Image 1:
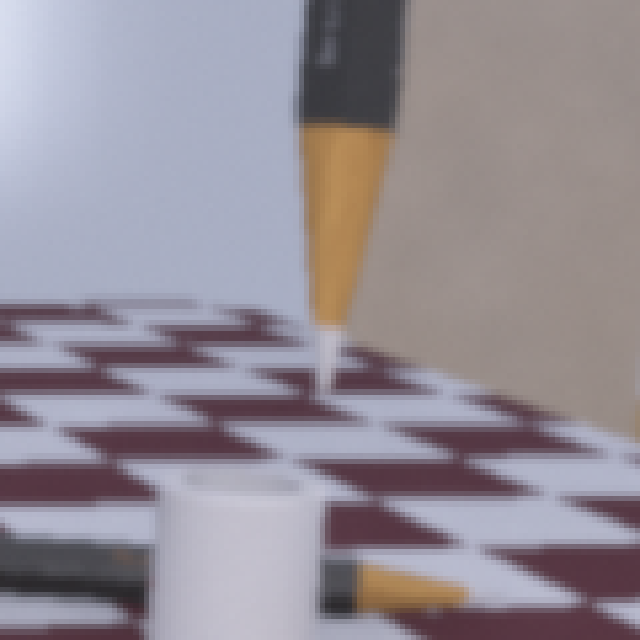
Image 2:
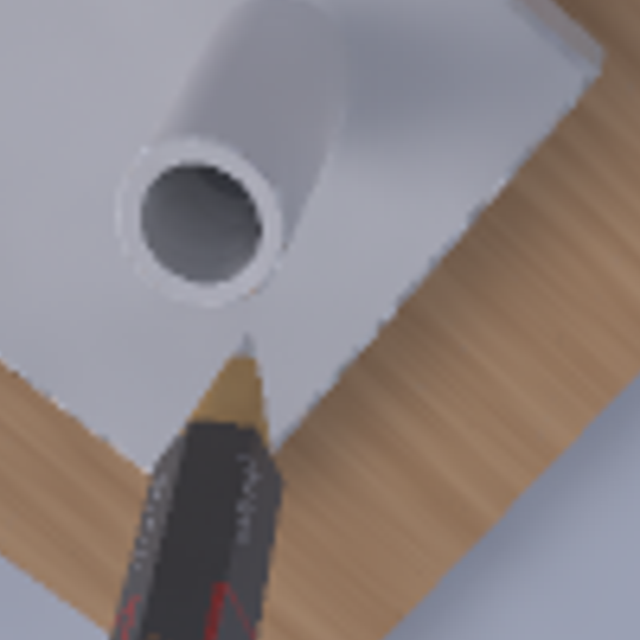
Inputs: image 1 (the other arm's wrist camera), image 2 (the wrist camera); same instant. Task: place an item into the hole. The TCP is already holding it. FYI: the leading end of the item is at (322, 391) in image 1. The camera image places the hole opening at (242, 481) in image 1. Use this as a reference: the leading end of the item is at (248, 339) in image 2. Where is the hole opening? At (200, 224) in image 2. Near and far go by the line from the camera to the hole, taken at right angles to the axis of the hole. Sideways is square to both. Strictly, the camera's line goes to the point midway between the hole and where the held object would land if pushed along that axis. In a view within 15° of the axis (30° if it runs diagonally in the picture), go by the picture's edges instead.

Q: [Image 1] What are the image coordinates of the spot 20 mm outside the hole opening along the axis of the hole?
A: (257, 264)
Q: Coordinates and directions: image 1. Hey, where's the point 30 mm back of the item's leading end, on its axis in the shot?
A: (351, 69)
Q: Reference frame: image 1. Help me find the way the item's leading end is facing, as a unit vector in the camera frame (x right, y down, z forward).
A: [-0.09, 0.99, 0.08]
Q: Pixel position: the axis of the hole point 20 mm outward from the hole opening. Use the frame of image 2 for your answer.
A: (152, 317)
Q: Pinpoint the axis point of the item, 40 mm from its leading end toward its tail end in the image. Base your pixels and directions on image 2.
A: (198, 572)
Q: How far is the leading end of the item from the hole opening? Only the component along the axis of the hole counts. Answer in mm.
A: 8.0 mm
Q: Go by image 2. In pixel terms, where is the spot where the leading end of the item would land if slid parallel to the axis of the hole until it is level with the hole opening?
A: (264, 302)
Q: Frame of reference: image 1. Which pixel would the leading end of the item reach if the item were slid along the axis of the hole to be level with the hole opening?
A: (316, 475)
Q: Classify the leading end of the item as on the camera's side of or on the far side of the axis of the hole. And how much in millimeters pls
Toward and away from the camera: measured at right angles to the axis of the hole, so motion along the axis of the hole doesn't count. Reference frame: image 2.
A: Far side, 3.7 mm
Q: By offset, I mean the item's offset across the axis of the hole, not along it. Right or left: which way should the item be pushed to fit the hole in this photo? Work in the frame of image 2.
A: It should be pushed to the left.
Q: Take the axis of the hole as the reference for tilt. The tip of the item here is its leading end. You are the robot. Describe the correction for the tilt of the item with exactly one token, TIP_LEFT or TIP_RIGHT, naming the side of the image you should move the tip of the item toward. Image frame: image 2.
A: TIP_RIGHT
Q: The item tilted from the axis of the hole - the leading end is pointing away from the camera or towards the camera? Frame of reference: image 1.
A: Towards
